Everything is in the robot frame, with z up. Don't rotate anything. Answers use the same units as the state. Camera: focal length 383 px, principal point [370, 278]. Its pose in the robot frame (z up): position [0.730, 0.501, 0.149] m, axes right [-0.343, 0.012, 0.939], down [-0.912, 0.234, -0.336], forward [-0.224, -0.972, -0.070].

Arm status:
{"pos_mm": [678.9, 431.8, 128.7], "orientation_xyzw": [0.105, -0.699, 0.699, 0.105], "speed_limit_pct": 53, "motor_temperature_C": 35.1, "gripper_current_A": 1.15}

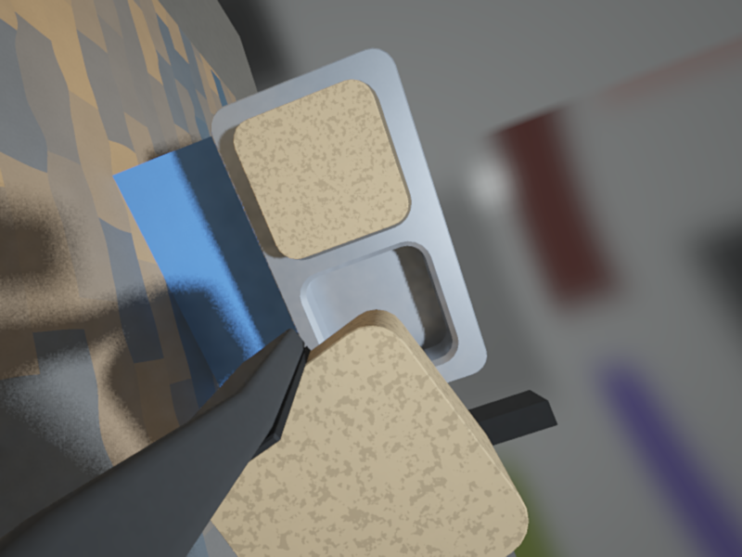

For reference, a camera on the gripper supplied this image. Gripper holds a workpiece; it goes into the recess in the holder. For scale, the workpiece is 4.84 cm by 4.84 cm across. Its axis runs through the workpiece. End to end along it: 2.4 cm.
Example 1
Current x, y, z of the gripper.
[678.9, 431.8, 128.7]
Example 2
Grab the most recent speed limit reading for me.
53%
